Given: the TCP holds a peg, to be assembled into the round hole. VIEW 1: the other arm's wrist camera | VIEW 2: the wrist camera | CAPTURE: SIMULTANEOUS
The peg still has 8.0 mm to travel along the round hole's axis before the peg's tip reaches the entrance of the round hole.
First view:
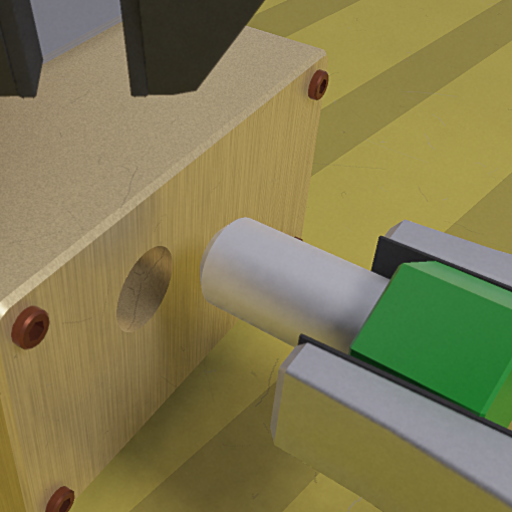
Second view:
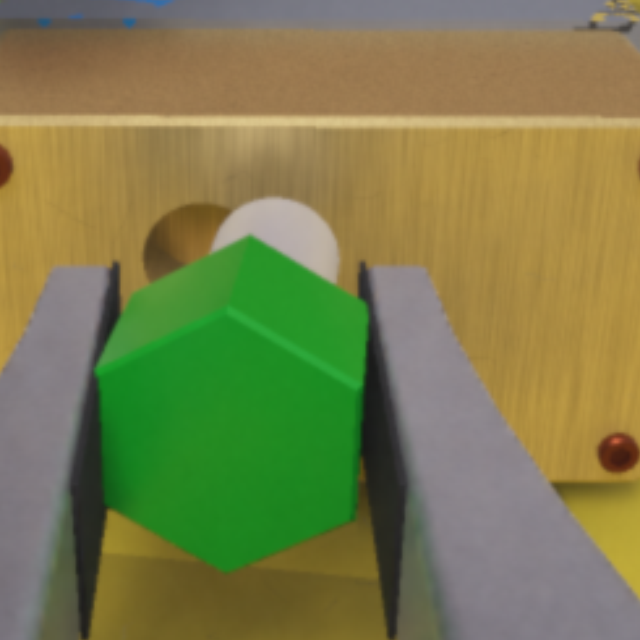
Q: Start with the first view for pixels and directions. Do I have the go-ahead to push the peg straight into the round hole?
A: No. Swing the peg's back end 7 degrees farther from the camera, pivoting on its tip. Shift the peg 9 mm down in the image and 3 mm closer to the camera. Then push it straight in.
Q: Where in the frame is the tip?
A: (221, 256)
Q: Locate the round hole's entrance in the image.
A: (145, 289)
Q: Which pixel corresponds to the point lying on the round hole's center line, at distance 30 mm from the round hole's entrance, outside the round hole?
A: (319, 372)
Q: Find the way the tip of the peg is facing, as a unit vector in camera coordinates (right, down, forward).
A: [-0.77, -0.41, 0.49]
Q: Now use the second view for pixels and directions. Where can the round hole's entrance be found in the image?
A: (202, 259)
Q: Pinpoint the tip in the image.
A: (277, 252)
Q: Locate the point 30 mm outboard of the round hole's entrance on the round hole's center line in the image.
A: (195, 385)
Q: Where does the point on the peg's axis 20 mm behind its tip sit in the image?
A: (259, 322)
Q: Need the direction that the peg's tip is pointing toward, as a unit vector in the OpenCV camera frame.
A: [0.11, -0.41, 0.91]
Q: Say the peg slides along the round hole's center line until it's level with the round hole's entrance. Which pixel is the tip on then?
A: (275, 224)
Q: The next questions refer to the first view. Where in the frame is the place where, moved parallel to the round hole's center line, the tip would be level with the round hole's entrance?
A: (177, 237)
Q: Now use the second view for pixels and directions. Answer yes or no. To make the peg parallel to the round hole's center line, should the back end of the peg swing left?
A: No
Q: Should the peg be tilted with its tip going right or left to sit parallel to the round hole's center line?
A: Left
